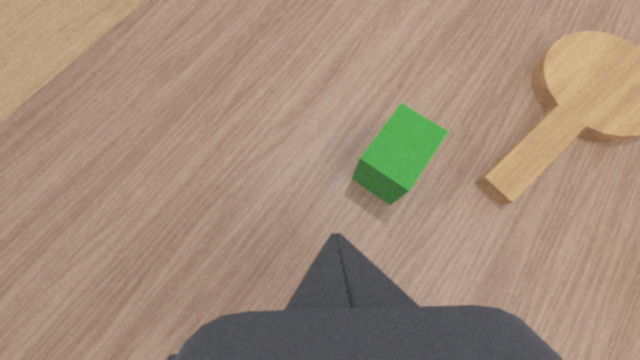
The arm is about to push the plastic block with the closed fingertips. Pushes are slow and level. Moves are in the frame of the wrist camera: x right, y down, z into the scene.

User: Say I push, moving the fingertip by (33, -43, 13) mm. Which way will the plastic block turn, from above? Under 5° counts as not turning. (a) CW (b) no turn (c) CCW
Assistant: b

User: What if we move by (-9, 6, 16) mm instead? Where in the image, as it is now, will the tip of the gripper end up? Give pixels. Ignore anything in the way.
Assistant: (320, 245)

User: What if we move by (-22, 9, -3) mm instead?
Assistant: (300, 258)

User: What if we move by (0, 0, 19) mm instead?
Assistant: (334, 236)

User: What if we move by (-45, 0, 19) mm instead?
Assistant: (269, 236)
